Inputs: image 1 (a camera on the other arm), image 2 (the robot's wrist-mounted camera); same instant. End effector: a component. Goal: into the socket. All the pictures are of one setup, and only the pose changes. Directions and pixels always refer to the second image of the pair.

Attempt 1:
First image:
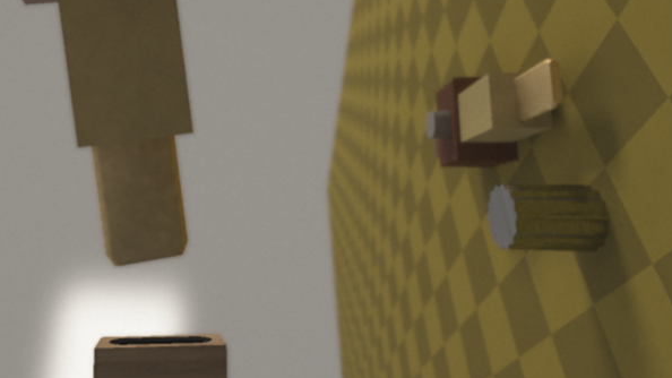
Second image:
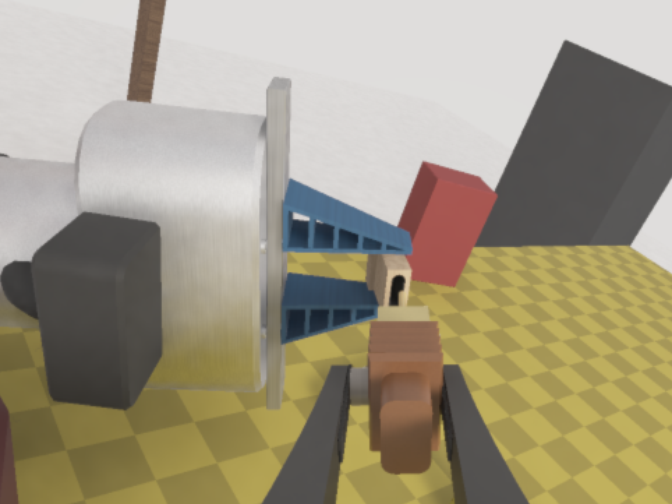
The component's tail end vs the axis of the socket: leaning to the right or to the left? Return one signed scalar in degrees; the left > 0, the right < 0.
+8
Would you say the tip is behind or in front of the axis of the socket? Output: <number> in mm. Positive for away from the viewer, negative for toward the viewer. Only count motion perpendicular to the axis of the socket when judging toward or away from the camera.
-2.0
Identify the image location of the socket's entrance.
(396,293)
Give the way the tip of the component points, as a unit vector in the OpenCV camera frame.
[-0.03, -0.40, 0.92]
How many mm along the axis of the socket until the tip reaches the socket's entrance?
11.9 mm

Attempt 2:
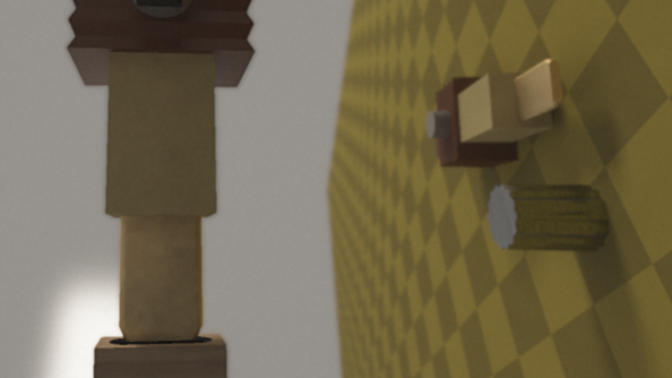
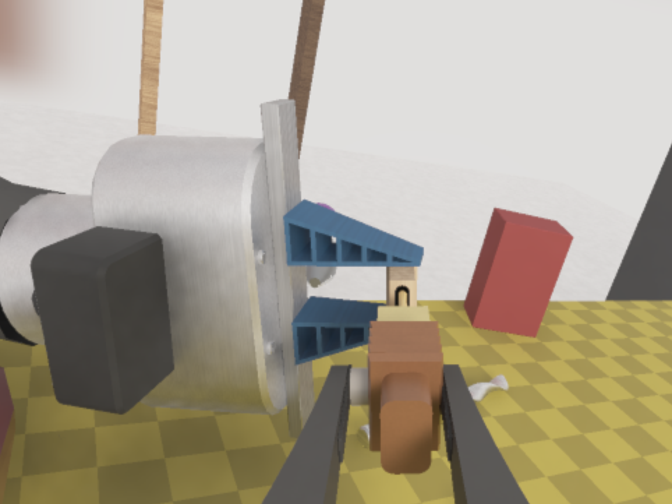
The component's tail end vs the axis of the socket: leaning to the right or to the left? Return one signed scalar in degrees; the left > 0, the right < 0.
0
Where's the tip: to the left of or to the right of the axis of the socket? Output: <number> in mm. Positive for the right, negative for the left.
0.0
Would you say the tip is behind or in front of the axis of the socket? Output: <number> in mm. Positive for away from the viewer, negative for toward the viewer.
0.0
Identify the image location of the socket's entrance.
(402,306)
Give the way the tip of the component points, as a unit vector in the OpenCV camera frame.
[-0.03, -0.40, 0.92]
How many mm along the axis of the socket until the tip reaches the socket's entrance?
0.2 mm

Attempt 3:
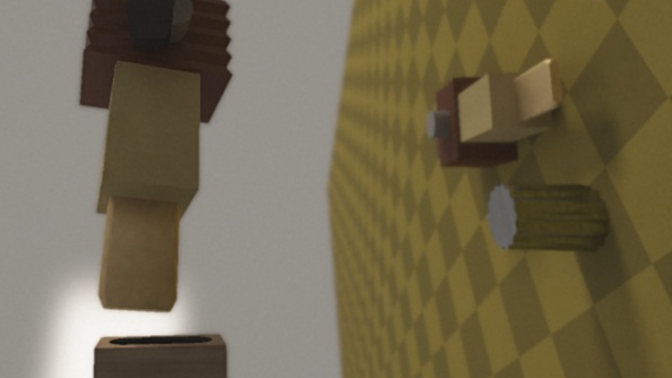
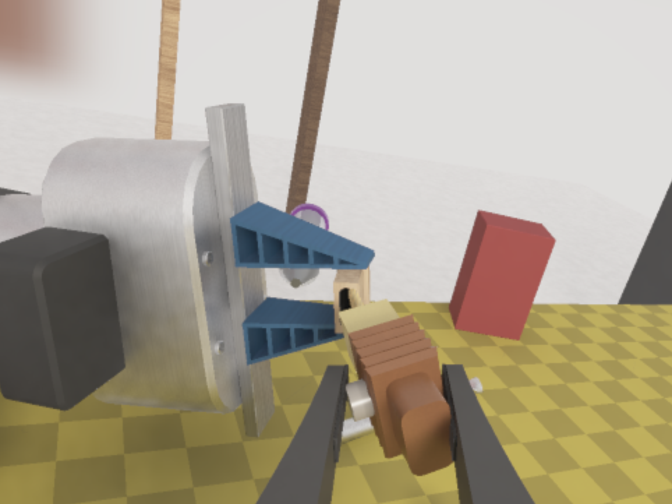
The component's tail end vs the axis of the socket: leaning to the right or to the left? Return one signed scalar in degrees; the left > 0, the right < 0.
-19
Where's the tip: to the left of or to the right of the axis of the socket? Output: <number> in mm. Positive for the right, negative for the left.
+1.9
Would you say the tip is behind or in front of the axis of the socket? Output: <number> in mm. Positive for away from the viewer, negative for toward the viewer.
-4.4
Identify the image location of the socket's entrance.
(346,308)
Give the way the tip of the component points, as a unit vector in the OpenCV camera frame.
[-0.32, -0.42, 0.85]
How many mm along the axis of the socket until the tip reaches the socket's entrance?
4.0 mm
